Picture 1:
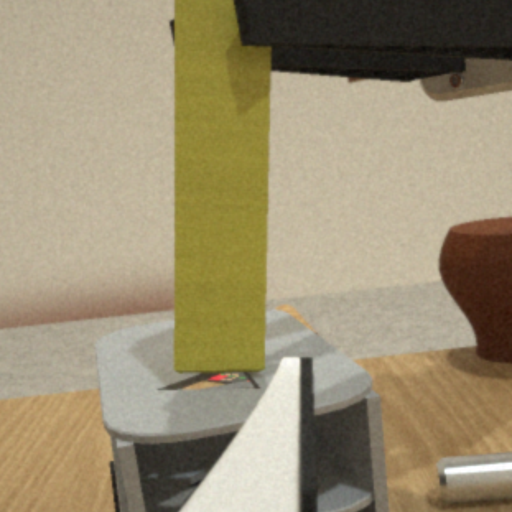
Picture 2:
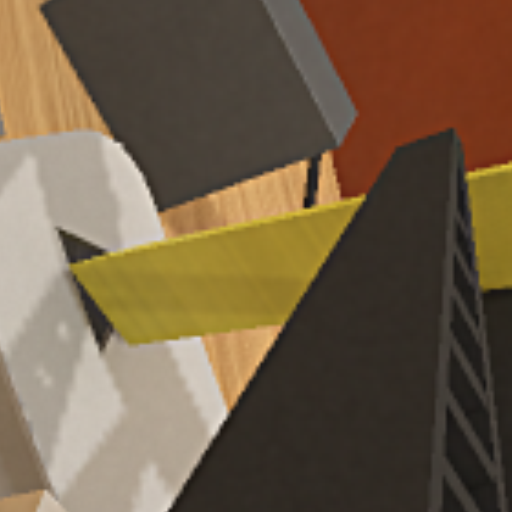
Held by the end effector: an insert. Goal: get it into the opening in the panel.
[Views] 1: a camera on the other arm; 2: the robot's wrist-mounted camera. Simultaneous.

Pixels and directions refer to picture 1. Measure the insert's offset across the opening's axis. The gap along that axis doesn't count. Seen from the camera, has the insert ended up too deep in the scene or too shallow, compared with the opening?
Too deep
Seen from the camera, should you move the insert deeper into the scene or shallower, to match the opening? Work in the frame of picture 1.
Shallower
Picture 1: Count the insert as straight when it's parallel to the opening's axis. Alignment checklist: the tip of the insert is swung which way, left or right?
left
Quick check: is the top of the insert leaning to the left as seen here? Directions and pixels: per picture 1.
No.
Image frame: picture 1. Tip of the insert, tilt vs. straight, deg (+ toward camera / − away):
6°
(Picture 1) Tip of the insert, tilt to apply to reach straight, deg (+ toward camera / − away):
-6°
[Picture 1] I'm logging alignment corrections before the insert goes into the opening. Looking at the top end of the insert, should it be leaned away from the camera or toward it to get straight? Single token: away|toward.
toward
